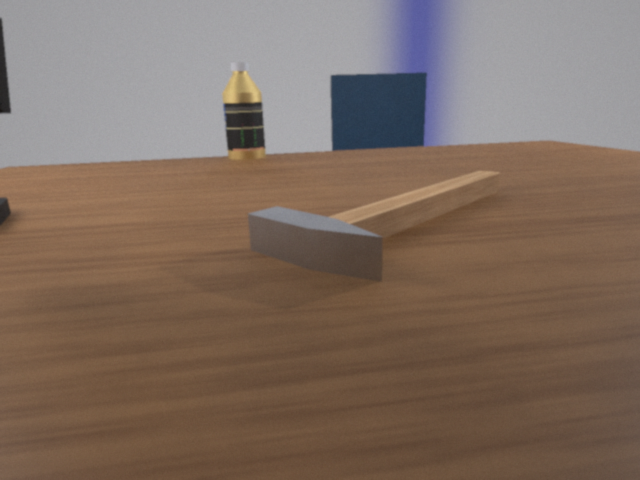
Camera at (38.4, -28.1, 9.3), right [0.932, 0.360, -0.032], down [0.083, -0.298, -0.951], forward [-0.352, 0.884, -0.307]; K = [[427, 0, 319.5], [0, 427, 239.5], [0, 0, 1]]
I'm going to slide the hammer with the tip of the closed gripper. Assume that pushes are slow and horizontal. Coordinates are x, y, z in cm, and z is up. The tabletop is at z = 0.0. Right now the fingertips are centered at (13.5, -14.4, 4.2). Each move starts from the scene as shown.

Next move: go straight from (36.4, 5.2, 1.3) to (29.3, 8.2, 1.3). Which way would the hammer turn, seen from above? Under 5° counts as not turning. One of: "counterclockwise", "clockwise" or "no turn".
counterclockwise

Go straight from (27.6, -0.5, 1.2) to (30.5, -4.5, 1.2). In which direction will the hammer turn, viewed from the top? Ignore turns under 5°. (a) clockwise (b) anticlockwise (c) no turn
a

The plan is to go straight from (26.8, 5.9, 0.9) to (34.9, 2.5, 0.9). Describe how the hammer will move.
It slides, and turns clockwise by about 30° (seen from above).

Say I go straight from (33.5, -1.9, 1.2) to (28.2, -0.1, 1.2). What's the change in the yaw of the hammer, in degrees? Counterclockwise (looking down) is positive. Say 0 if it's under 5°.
41

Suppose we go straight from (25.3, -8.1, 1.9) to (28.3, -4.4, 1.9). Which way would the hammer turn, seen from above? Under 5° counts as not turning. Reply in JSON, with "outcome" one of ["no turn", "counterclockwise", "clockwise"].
{"outcome": "no turn"}

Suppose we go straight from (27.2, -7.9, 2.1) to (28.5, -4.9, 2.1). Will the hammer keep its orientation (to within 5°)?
Yes

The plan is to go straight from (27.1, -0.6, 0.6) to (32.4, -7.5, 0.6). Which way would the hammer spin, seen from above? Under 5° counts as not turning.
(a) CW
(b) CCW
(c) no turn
a

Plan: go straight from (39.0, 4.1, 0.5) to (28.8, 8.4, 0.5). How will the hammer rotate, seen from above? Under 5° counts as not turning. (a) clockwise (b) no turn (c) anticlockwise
c

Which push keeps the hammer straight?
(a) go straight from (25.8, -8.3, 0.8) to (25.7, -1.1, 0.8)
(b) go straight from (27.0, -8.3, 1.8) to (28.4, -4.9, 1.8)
(b)
